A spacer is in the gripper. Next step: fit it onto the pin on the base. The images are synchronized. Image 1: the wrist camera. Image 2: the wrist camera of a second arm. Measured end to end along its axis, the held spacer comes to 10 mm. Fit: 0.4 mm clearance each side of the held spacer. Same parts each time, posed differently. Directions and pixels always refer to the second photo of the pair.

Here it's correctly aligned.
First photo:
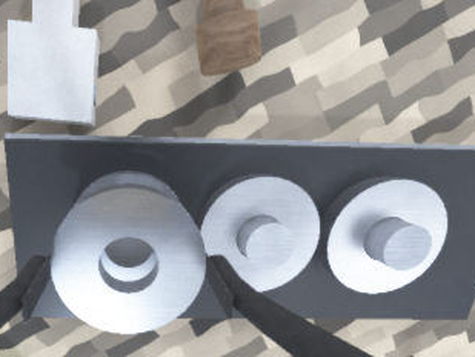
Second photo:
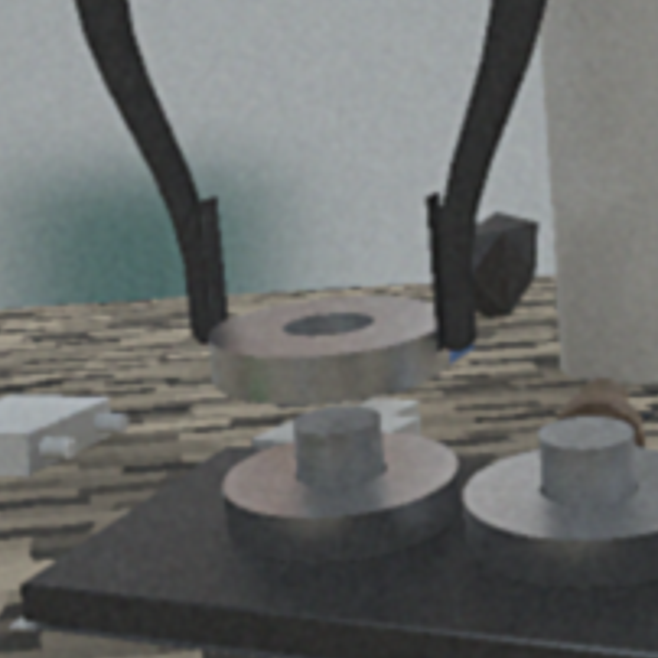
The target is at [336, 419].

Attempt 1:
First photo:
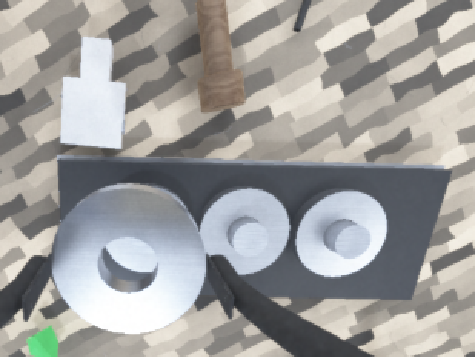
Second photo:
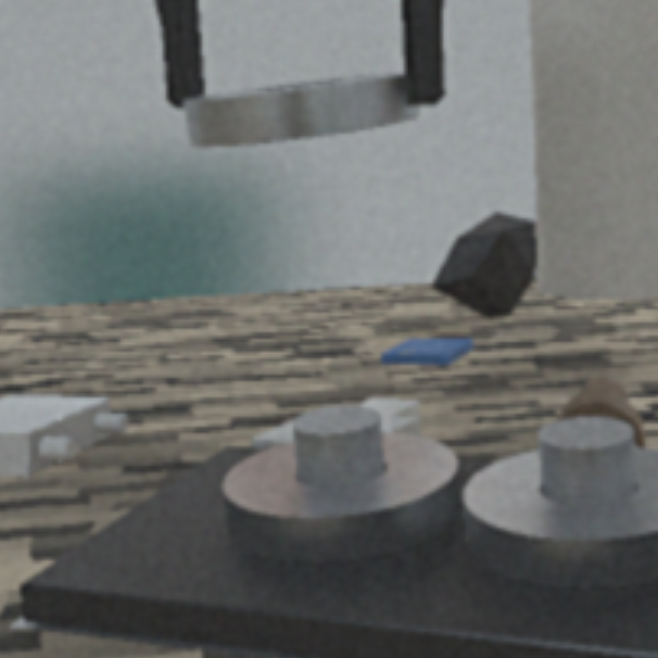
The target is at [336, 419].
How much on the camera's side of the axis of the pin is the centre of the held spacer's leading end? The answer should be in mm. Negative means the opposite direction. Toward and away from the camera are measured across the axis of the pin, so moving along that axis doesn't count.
-15.2
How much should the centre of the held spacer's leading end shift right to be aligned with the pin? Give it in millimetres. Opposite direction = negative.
1.2
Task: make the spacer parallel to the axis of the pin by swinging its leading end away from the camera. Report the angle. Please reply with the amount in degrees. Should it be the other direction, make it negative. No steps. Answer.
1
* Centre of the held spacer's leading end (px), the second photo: [306, 130]
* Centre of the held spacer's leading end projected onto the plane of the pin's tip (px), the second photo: [329, 399]

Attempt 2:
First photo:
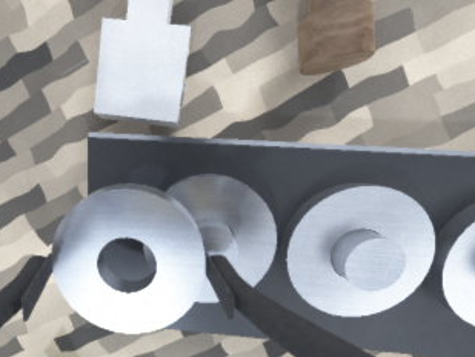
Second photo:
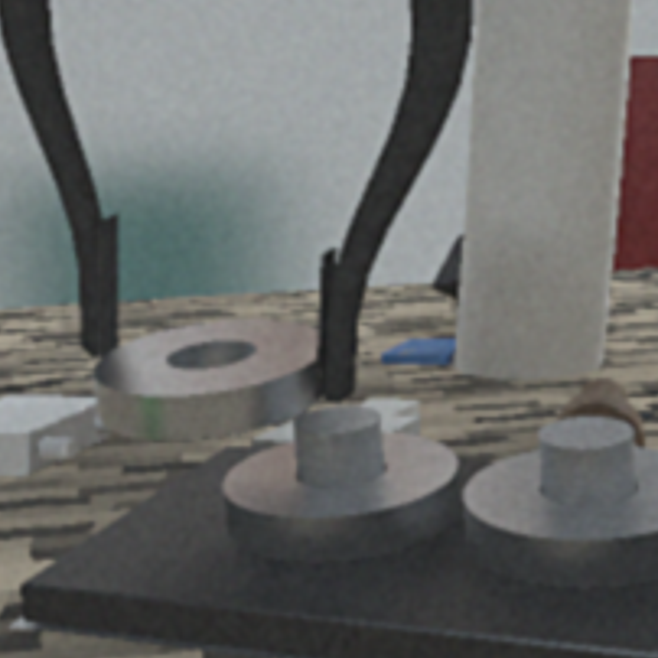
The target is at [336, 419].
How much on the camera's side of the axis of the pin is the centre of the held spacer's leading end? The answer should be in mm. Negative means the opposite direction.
-11.6
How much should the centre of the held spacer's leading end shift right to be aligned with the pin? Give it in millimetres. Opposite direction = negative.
25.1
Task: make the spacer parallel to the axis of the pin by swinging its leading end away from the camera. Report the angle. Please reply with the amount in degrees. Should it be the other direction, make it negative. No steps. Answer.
-3
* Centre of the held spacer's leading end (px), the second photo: [216, 396]
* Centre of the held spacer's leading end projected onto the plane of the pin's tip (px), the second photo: [218, 416]

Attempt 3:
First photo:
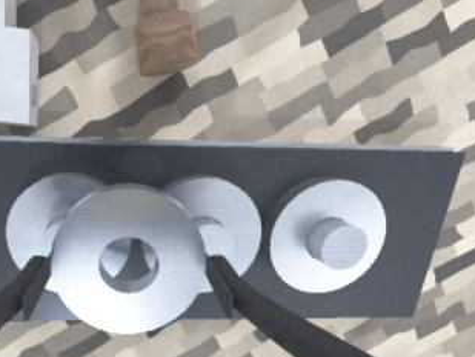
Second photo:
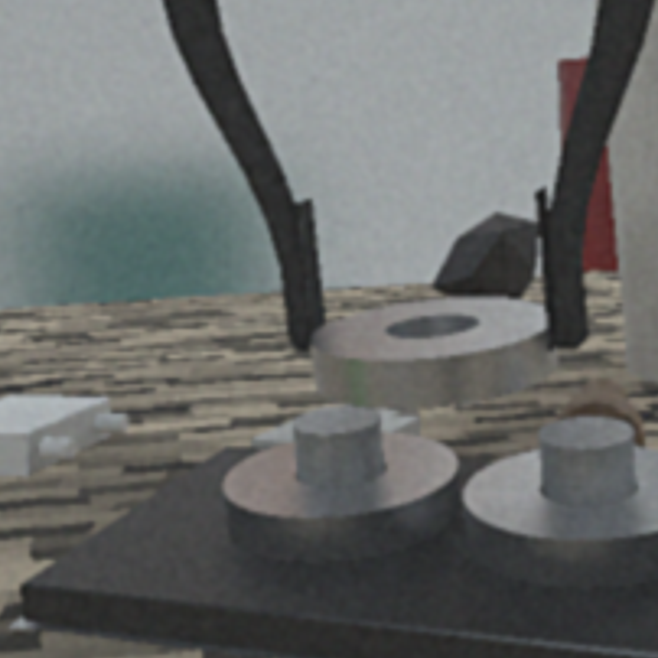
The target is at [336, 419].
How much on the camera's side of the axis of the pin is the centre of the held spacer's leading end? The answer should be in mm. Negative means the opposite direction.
8.7
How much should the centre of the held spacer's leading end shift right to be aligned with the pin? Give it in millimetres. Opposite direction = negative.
-21.8
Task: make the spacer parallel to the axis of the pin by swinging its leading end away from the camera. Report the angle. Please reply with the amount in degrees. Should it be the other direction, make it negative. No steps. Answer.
1
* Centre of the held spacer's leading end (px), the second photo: [436, 372]
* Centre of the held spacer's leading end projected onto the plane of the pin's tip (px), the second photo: [440, 423]

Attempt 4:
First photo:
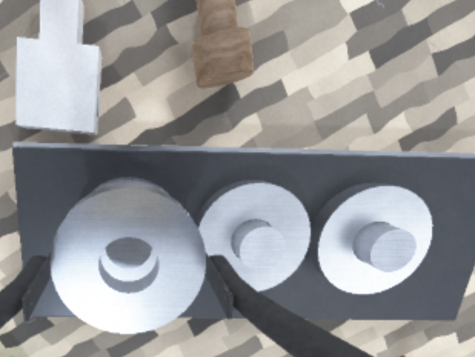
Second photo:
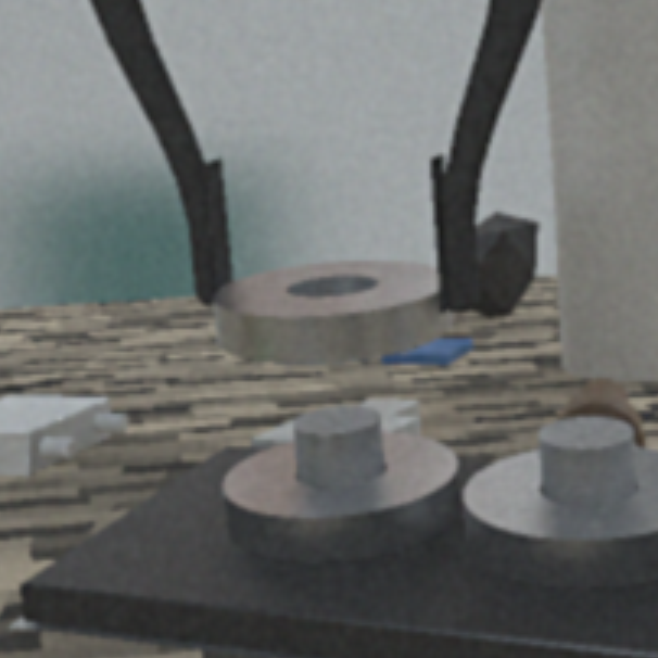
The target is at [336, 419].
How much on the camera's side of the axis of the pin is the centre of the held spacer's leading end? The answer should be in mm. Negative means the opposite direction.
-2.9
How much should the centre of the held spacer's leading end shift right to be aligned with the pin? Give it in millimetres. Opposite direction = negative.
-1.5
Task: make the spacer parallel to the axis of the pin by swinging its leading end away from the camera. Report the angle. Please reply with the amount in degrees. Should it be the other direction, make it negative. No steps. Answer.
-1
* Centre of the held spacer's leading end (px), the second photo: [336, 330]
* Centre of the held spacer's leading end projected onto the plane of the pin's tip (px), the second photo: [343, 414]
